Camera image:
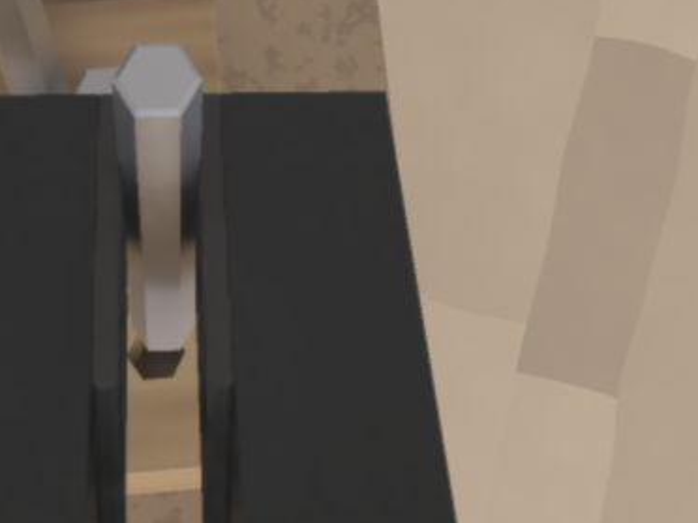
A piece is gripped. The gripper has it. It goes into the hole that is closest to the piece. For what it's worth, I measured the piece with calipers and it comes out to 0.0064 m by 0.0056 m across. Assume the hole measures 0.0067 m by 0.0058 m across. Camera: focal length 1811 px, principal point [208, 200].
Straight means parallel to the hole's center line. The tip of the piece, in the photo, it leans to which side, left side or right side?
left
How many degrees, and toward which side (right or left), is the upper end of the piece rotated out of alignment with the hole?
3° to the right
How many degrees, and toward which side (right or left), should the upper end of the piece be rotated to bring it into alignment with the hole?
3° to the left
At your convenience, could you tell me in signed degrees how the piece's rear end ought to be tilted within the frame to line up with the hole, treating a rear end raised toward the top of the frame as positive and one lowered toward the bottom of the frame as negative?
-2°
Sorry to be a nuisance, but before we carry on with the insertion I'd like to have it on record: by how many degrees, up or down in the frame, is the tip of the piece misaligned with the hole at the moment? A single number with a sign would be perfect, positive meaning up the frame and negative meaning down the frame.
-2°
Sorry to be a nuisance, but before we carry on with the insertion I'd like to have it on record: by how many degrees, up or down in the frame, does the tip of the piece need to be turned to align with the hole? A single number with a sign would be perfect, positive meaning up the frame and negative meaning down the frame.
+2°
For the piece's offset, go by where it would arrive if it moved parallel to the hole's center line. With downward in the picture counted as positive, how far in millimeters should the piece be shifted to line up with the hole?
-1.1 mm
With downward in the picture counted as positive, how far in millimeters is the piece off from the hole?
+1.1 mm
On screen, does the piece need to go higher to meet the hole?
Yes
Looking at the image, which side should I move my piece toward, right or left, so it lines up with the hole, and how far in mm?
Left, 1.9 mm
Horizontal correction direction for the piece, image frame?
left
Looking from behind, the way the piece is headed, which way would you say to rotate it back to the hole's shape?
Counterclockwise.
